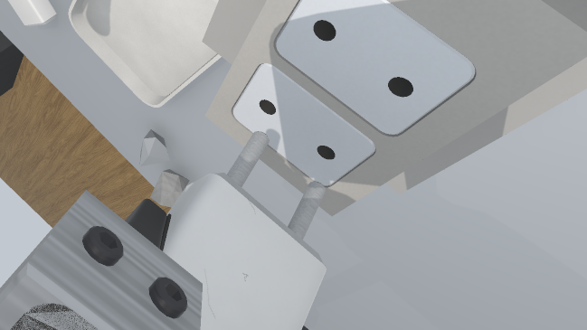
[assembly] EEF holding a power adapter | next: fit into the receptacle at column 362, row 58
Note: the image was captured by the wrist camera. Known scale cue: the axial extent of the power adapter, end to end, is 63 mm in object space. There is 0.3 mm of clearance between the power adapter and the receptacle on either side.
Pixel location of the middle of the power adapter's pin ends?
(290, 161)

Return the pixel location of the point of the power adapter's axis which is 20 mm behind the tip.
(254, 226)

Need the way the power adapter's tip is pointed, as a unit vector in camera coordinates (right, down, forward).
[0.49, -0.67, 0.56]

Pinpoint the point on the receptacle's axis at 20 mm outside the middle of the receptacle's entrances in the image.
(319, 120)

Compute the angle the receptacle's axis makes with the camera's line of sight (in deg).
40

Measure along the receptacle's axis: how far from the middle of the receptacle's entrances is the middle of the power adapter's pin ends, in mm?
9.7 mm

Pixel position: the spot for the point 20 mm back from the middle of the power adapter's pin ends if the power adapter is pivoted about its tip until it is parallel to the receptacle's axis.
(248, 222)

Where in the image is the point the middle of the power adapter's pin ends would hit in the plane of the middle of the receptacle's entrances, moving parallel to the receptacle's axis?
(308, 135)

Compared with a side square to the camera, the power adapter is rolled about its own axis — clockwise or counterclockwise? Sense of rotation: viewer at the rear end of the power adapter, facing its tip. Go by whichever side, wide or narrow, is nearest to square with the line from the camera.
clockwise

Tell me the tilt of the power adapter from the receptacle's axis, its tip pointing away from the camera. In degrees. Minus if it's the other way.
-1

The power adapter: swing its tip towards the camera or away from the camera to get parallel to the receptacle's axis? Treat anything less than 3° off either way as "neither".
neither

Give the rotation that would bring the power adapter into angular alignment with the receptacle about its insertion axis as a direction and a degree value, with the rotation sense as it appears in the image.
anticlockwise 13 deg

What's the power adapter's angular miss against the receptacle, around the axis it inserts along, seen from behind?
13 degrees clockwise

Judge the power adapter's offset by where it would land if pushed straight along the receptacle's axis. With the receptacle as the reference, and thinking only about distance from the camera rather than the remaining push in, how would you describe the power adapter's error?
Further from the camera than the target

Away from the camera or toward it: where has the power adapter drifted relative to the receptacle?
Away from it
